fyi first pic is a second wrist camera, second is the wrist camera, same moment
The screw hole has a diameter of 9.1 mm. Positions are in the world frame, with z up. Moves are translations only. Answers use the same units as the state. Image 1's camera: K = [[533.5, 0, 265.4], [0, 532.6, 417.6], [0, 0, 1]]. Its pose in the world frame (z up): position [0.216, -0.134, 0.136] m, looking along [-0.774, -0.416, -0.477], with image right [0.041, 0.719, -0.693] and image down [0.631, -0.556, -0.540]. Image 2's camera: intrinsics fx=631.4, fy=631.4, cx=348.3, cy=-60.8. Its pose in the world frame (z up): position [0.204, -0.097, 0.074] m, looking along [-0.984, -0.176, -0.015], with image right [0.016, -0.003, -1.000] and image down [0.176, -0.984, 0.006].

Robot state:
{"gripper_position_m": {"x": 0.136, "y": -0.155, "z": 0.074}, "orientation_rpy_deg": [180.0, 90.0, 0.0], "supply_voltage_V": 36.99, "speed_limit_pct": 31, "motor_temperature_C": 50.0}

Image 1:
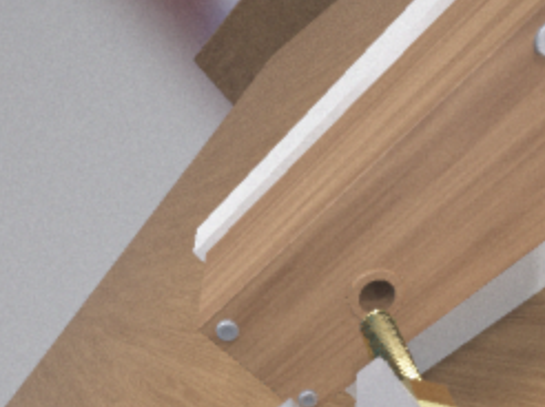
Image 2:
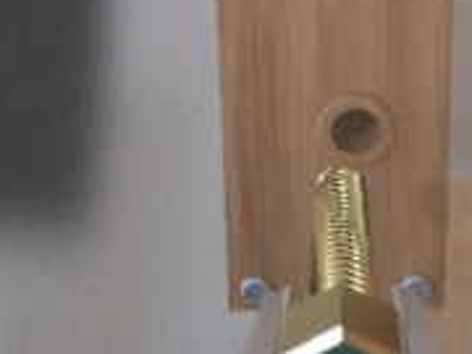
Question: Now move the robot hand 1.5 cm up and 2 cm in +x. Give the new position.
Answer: {"x": 0.156, "y": -0.155, "z": 0.089}
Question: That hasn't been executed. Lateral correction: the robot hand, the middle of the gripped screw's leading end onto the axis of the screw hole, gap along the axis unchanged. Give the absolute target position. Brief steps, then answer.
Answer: Now at {"x": 0.136, "y": -0.155, "z": 0.074}
Move by {"x": 0.000, "y": 0.002, "z": -0.003}
x: 0.136 + 0.000 = 0.136
y: -0.155 + 0.002 = -0.153
z: 0.074 - 0.003 = 0.071
Answer: {"x": 0.136, "y": -0.153, "z": 0.071}
